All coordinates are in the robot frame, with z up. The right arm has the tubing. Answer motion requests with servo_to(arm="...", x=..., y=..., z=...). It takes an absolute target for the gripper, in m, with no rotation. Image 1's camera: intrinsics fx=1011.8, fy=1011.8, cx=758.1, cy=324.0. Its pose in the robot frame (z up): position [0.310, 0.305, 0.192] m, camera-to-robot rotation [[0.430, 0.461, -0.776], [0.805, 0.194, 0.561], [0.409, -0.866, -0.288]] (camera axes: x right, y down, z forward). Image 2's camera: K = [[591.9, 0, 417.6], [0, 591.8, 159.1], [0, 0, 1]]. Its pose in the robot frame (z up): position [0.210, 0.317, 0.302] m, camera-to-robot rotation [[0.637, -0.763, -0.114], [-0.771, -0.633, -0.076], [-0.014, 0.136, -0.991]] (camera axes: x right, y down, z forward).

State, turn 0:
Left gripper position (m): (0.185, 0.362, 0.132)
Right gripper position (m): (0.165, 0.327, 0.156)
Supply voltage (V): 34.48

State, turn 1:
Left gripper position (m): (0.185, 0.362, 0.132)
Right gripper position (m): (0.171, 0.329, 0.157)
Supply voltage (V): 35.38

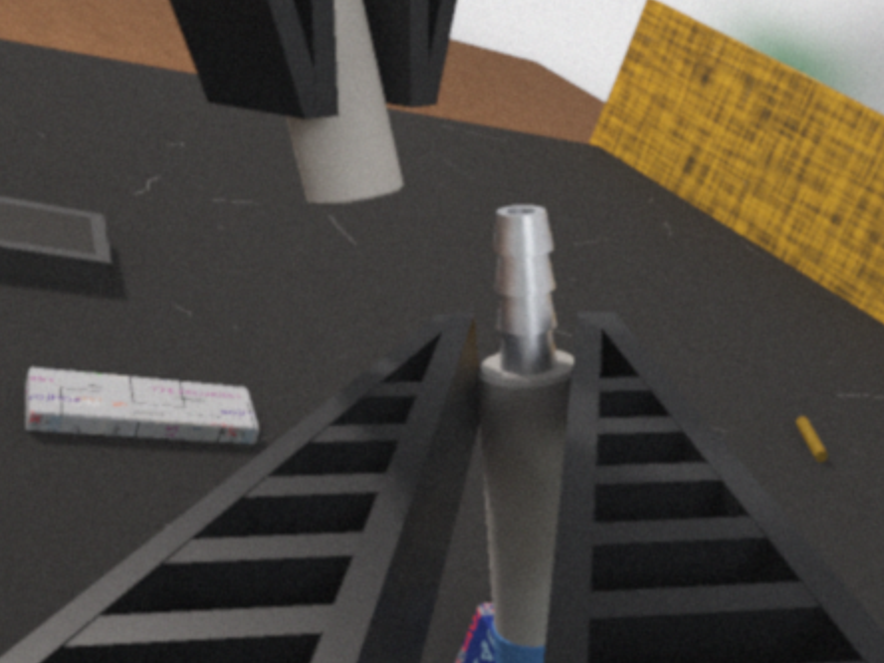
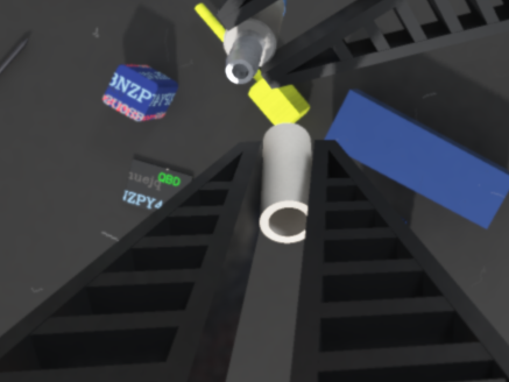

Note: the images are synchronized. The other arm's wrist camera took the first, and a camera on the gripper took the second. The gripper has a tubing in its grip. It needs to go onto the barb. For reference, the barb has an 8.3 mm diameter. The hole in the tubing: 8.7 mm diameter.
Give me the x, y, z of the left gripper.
(0.185, 0.362, 0.132)
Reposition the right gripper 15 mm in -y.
servo_to(arm="right", x=0.171, y=0.314, z=0.157)
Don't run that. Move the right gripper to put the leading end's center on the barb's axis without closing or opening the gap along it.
servo_to(arm="right", x=0.178, y=0.347, z=0.165)
